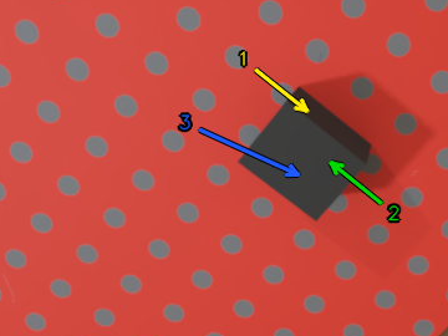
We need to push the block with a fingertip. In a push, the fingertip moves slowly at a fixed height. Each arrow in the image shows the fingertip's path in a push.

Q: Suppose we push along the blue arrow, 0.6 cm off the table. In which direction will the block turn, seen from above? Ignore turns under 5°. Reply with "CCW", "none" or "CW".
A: CCW
